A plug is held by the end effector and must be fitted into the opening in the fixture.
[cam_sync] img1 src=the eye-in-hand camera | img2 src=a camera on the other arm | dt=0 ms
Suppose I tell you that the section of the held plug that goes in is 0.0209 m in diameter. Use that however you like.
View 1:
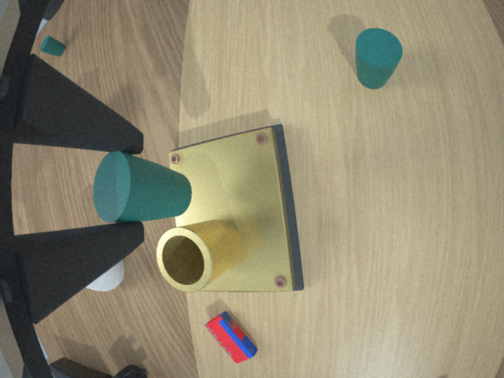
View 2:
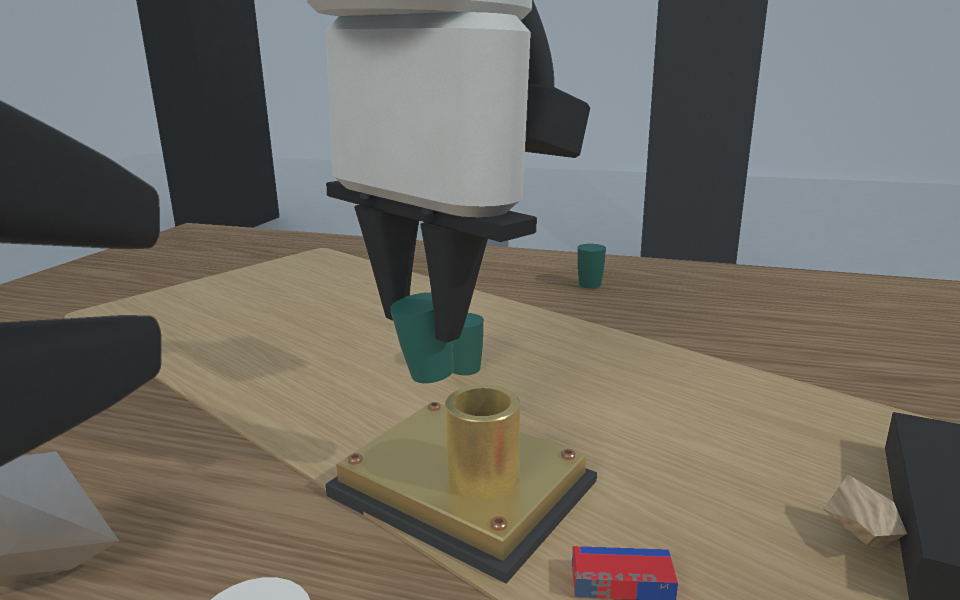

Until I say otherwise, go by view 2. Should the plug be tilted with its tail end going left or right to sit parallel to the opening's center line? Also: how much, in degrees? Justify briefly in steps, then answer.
Leading end at x=432, y=372
30 mm back along its center line: x=418, y=304
If it were straight, that would be at x=429, y=303
The difference has a component of 11.2 px left
At about 2.58 px/mm, that's 11.2 / 2.58 = 4.3 mm
Its tail end leans asin(4.3 / 30) = 8° that way, so its leading end points right
Final answer: 8° right
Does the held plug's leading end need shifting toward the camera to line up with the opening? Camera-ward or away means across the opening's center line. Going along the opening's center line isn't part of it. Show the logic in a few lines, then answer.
View 2: leading end at x=432, y=372, opening at x=482, y=401
View 1: leading end at x=175, y=194, opening at x=182, y=260
Let g be the gap along the axis, d the offset away from view 2's camera, and s the offset to the right in view 2
s ≈ -19.2 mm
In view 2 it looks 11.9 mm out along the axis: 0.87 g + 0.49 d + 0.02 s = 11.9
In view 1 it looks -7.1 mm out along the axis: 0.61 g - 0.74 d - 0.28 s = -7.1
Solving: g = 3.2 mm, d = 19.5 mm
Final answer: Yes
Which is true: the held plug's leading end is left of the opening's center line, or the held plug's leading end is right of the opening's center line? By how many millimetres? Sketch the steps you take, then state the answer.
Leading end at x=432, y=372, opening at x=482, y=401
Gap along the axis ≈ 3.3 mm
Pushed straight in, it lands at x=433, y=379
Its miss has a component of 48.8 px left
Scale that way ≈ 2.54 px/mm
Offset = 48.8 / 2.54 = 19.2 mm
Final answer: 19.2 mm left
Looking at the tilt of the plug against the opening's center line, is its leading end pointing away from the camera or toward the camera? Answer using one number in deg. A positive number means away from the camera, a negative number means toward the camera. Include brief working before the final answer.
If it were straight, the plug would be seen about 63° from end-on
It's seen about 63° from end-on
Its tail end leans 63 - 63 = 0°
Final answer: 0
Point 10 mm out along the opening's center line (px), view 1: x=167, y=266
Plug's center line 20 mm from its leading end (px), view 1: x=135, y=189
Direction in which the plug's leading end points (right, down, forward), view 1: [0.41, 0.10, 0.91]
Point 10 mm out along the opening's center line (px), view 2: x=482, y=378
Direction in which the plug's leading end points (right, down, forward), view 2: [0.15, 0.92, 0.36]
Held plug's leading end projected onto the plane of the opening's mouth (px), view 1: x=179, y=194
